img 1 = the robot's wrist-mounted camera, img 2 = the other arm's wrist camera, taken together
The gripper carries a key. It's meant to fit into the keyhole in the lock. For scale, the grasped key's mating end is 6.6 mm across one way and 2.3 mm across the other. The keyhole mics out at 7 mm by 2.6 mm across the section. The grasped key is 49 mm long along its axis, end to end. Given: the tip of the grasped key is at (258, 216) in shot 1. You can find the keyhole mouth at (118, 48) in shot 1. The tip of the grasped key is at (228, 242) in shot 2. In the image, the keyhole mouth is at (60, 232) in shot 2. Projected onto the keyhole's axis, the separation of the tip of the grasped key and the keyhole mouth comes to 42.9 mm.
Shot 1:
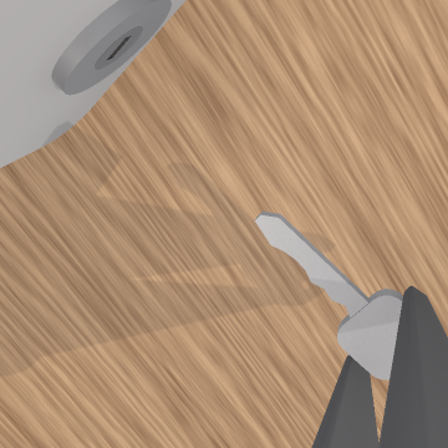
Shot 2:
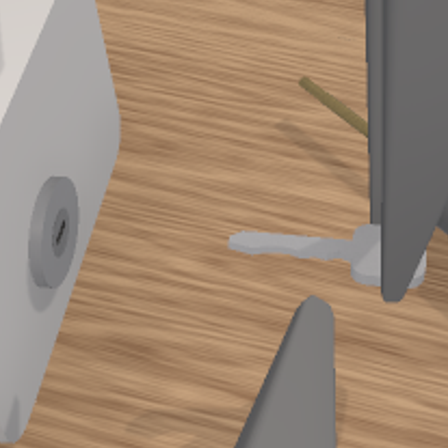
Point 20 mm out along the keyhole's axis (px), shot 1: (189, 126)
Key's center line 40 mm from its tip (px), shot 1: (387, 336)
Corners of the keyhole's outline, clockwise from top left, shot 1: (125, 37), (132, 35), (112, 58), (105, 60)
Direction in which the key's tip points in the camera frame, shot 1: [-0.70, -0.66, -0.29]
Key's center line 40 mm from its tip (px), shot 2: (389, 255)
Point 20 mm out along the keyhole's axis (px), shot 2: (139, 238)
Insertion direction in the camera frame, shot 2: [-1.00, -0.07, 0.03]
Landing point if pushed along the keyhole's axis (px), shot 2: (58, 229)
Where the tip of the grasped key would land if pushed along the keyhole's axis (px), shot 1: (110, 52)
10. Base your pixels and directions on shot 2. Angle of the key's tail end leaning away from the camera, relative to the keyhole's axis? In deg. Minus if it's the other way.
+5
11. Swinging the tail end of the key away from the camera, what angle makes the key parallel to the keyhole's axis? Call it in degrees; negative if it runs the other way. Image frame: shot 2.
-5
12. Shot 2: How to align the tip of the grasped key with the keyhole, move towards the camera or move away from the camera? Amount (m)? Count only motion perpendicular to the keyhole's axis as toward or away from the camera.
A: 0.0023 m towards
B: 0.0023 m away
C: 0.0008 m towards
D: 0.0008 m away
B
